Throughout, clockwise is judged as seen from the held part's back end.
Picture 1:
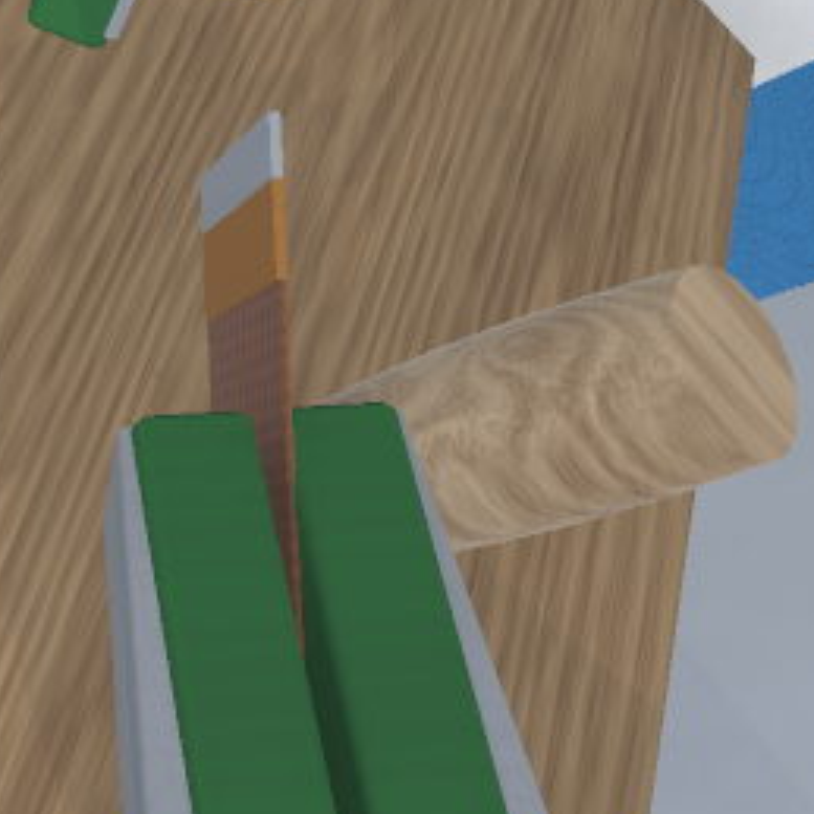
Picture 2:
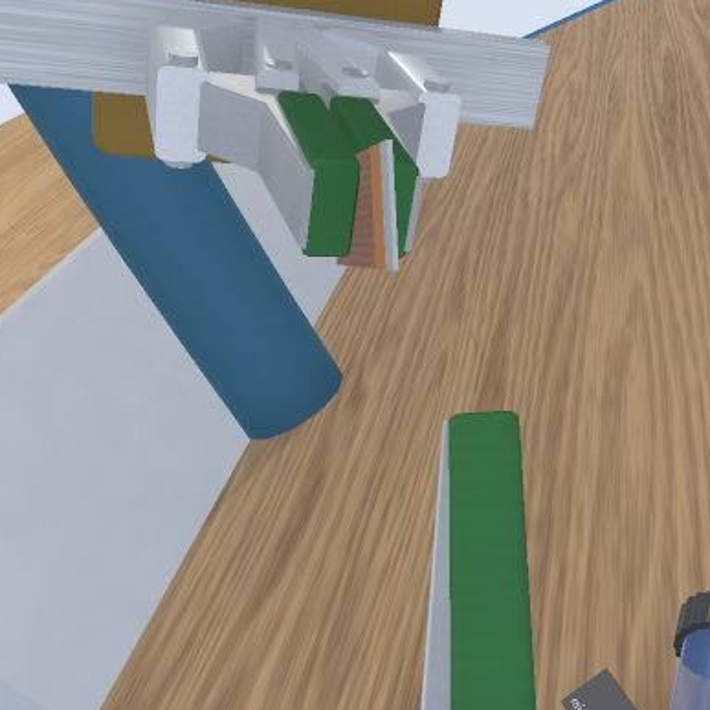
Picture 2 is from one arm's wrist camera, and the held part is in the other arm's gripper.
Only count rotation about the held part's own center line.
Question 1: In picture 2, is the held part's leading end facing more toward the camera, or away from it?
Toward
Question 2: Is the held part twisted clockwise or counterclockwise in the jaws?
Clockwise
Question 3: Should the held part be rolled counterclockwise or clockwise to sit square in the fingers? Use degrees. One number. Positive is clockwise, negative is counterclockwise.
-4.1
